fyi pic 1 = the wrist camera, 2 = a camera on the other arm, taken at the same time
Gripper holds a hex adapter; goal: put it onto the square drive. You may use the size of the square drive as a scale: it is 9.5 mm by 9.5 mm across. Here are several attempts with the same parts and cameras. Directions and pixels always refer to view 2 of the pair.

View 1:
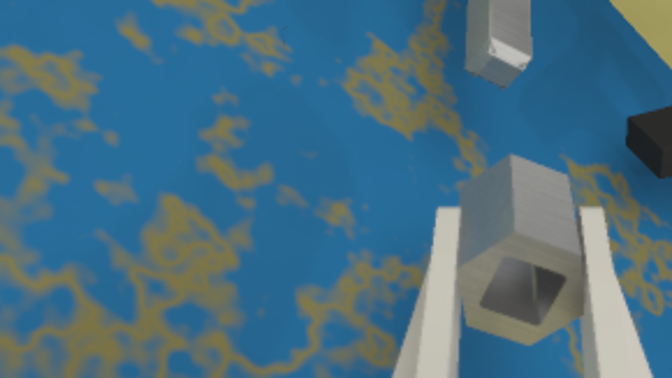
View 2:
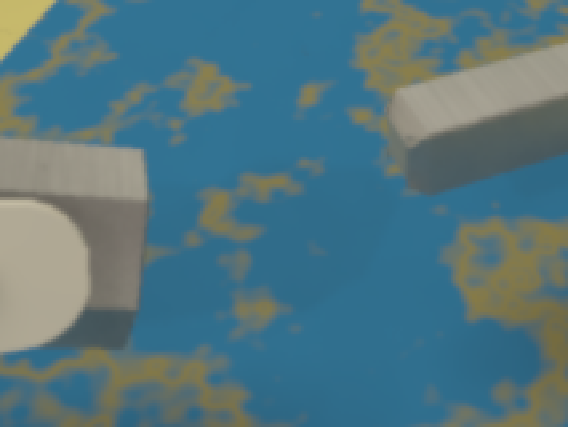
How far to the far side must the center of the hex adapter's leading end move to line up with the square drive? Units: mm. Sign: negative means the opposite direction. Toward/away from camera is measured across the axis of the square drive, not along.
3.1
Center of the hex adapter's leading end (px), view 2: (135, 248)
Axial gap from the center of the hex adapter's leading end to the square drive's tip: 30.8 mm

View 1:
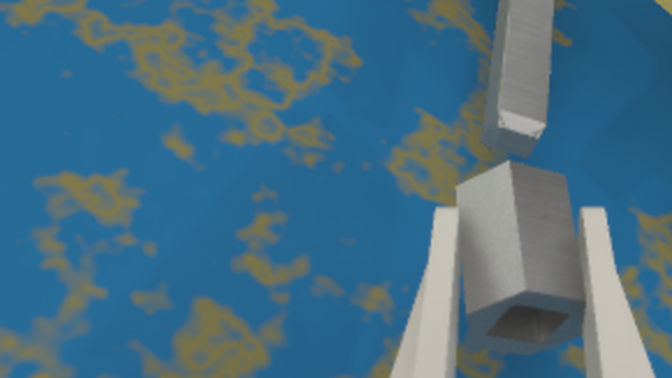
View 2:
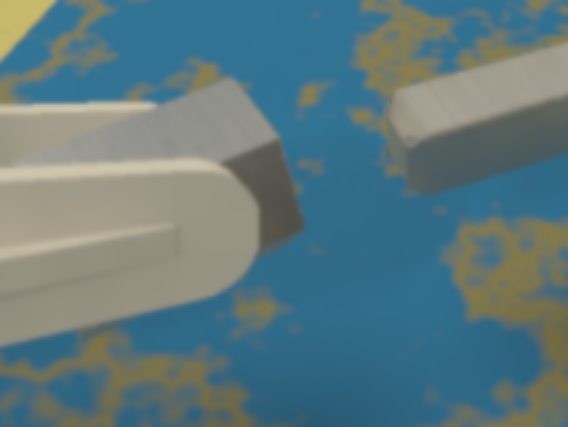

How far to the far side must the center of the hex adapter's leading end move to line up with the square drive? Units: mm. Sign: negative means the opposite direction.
1.9
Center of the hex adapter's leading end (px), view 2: (260, 164)
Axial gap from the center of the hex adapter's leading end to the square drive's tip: 15.8 mm
